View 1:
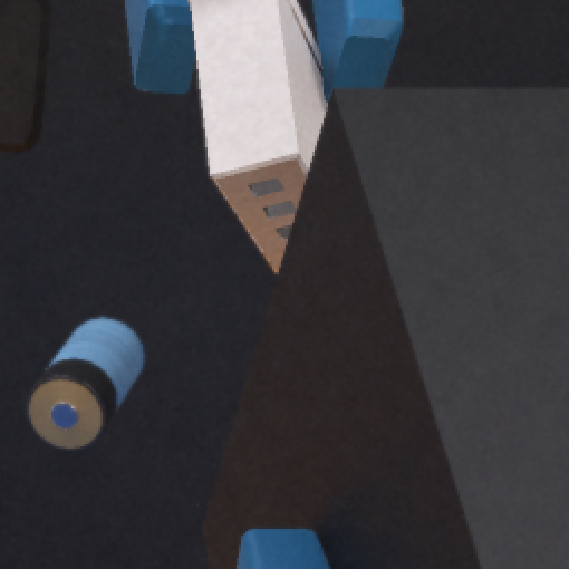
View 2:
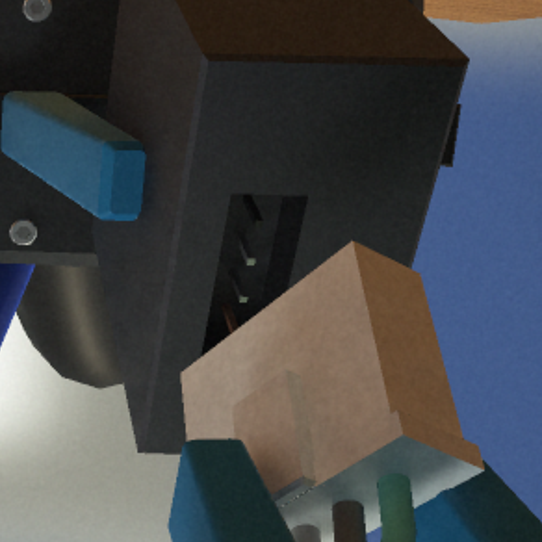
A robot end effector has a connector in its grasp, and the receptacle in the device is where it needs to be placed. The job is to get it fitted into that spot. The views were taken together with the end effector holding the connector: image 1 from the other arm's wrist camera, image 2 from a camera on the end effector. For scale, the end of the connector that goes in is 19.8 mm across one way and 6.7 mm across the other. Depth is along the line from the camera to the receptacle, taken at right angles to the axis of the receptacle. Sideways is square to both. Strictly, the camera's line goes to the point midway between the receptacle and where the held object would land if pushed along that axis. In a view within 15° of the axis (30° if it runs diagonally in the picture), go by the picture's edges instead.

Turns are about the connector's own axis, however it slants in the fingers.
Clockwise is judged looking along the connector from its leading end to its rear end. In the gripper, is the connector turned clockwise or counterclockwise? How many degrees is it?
26.2° counterclockwise

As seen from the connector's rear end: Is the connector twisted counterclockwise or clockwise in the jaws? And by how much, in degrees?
26.2° clockwise

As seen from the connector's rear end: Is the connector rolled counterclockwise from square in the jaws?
No
